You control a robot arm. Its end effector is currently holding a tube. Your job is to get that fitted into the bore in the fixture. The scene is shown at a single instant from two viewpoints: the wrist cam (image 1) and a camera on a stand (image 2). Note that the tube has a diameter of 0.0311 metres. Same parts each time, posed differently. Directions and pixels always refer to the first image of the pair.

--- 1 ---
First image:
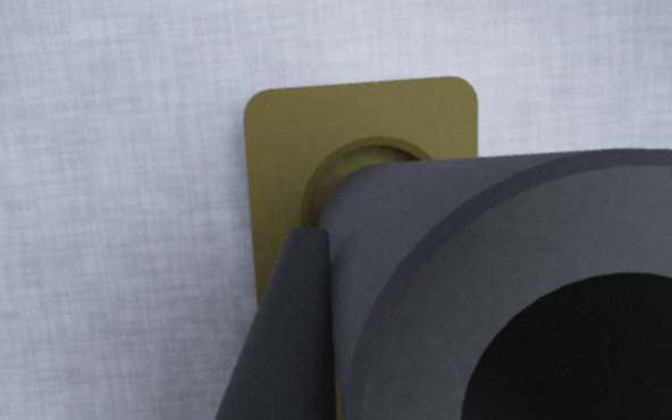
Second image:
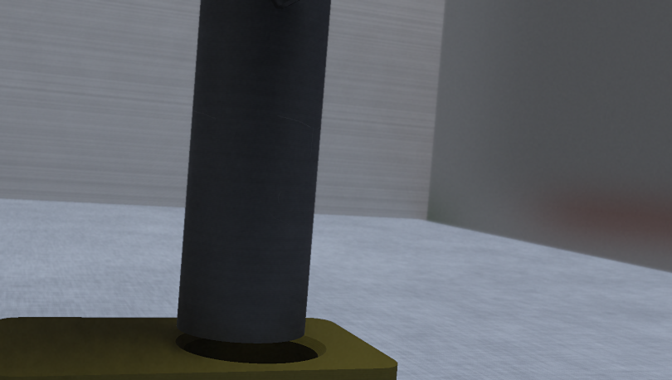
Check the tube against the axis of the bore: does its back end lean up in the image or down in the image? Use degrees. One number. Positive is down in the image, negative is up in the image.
-0.4

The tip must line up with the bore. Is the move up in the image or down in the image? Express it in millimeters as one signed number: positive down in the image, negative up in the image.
-3.2
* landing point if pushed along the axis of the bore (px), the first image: (381, 228)

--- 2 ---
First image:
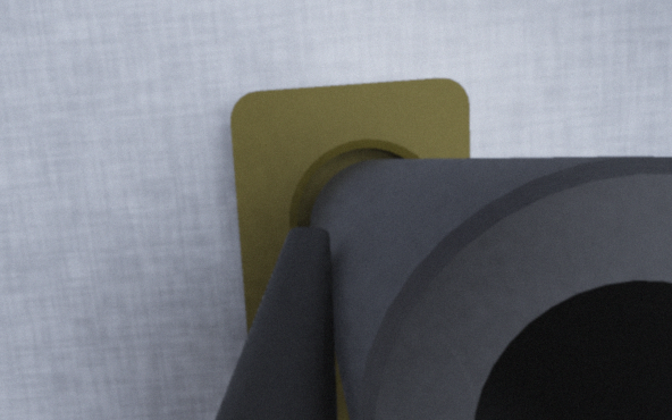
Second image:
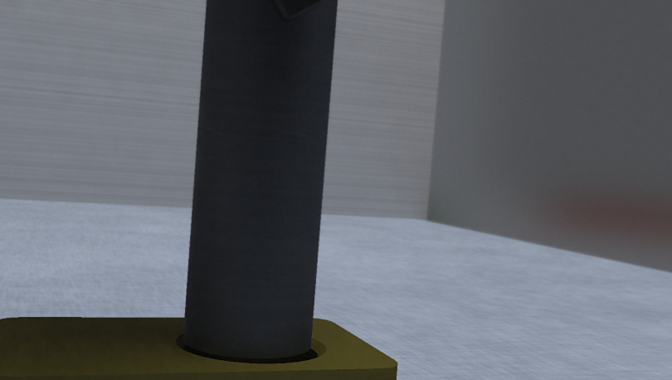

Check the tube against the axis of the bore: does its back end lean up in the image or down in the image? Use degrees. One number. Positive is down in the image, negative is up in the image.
0.0

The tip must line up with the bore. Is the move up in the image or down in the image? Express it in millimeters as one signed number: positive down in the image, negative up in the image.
-1.5
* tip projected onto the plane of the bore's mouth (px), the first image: (375, 226)

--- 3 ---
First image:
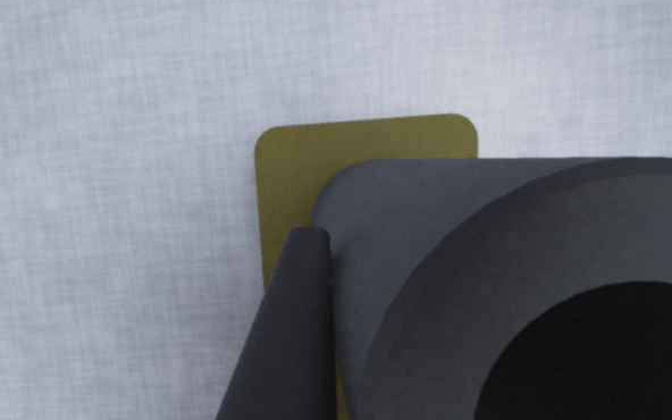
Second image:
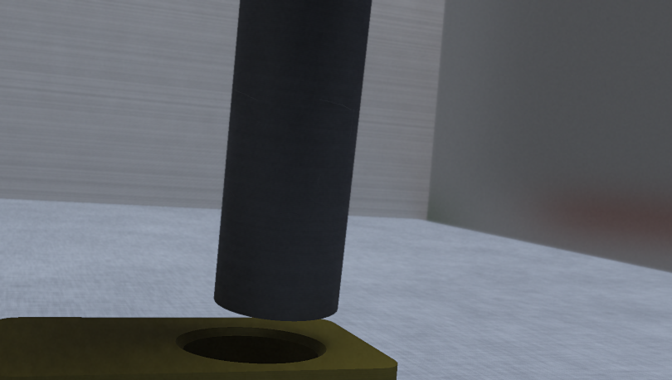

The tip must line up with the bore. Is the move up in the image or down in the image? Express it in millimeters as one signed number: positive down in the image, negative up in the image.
5.8
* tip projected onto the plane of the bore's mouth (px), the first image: (375, 222)

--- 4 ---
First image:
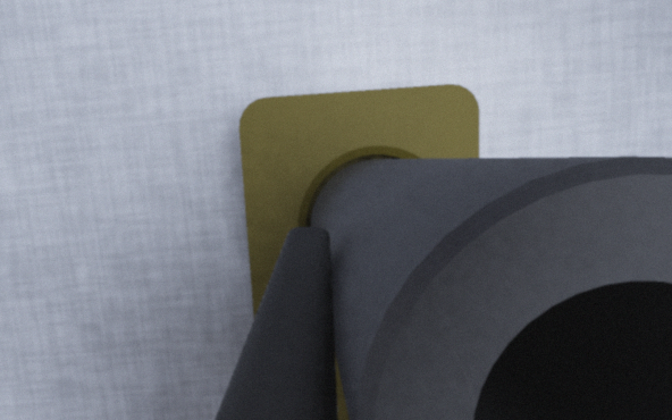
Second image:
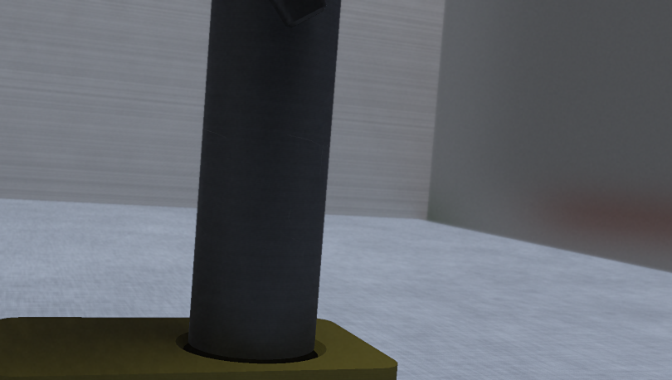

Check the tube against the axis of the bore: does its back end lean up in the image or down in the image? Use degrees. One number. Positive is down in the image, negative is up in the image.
0.0

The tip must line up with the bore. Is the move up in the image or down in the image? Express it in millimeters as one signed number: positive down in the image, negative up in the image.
0.0
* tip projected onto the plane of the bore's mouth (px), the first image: (376, 226)

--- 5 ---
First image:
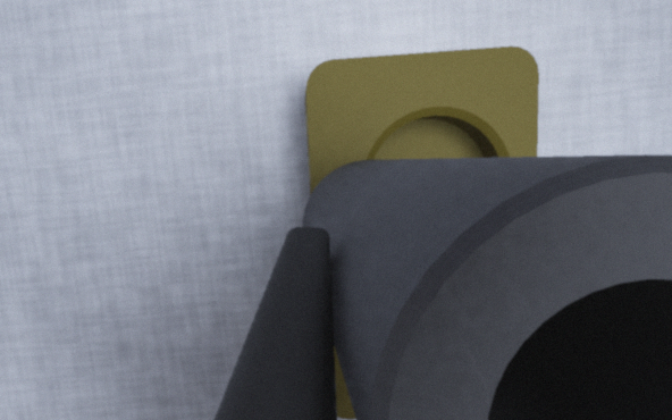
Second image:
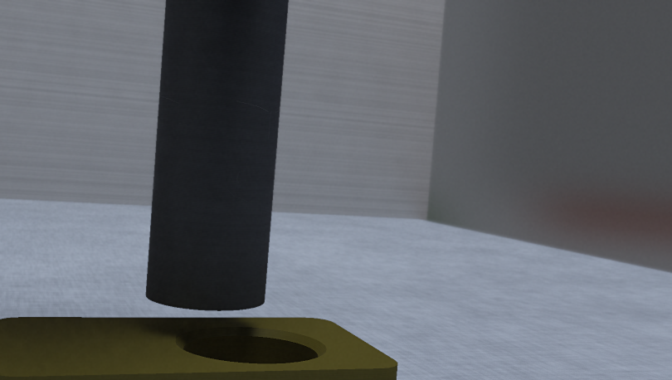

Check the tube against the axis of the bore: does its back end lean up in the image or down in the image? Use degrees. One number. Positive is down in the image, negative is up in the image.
0.0

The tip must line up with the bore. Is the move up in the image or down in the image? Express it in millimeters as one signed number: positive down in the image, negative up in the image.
-9.5
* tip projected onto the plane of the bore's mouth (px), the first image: (364, 223)
